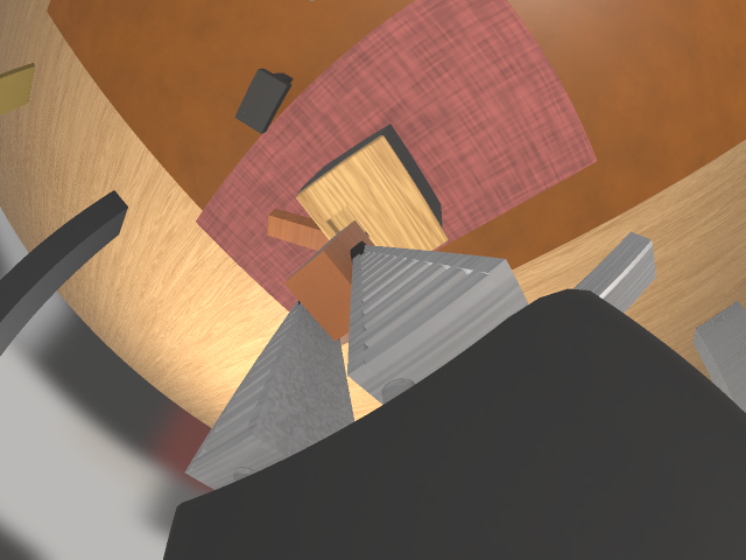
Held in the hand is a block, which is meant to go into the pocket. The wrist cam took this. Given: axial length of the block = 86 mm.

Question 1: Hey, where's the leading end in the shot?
(357, 246)

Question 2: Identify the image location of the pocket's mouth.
(348, 228)

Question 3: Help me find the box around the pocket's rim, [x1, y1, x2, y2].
[326, 206, 369, 250]

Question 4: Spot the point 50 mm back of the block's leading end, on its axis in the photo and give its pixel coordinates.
(345, 269)

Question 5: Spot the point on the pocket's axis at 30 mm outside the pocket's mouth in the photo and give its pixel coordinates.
(349, 243)

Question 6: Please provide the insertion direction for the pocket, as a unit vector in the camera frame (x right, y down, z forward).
[-0.10, -0.46, 0.88]

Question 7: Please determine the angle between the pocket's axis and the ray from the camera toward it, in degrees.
18°

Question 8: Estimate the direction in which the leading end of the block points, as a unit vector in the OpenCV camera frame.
[0.06, -0.31, 0.95]

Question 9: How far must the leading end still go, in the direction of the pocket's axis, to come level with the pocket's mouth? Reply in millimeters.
Hard to tell at this size: about 25 to 48 mm. A closer look would settle it.

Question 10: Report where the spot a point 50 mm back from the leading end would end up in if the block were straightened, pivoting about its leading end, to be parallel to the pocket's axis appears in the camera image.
(363, 286)

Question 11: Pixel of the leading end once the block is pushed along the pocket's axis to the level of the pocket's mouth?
(354, 225)

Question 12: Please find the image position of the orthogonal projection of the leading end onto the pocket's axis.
(350, 251)

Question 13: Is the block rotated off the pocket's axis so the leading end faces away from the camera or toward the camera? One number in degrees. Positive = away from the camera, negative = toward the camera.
+11

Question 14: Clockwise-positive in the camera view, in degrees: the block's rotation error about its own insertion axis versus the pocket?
-4°

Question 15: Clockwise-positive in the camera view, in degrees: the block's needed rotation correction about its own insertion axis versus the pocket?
4°

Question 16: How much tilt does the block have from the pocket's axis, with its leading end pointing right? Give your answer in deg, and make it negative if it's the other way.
+8
